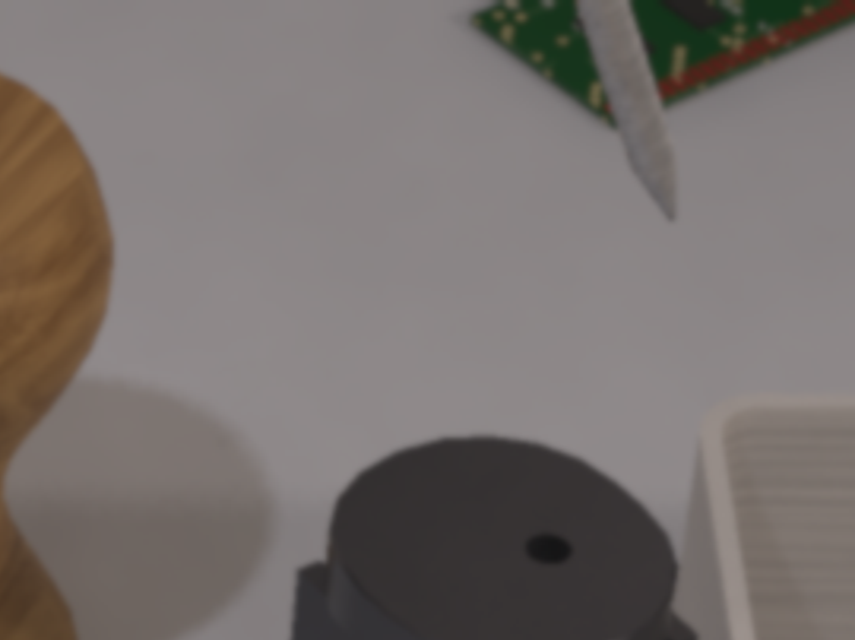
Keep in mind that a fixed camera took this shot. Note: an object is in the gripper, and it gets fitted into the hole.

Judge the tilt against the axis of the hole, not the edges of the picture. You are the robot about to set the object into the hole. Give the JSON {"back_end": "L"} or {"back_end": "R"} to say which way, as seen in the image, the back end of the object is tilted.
{"back_end": "L"}
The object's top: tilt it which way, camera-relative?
Toward the camera.
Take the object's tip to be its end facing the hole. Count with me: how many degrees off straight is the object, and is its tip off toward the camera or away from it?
2.7 degrees, toward the camera.
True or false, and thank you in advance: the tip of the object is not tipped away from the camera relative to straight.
True
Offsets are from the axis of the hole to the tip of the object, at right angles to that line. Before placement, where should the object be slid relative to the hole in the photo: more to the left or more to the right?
It should be slid more to the left.
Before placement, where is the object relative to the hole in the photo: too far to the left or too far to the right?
It's too far to the right.
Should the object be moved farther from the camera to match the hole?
Yes
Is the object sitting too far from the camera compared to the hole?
No
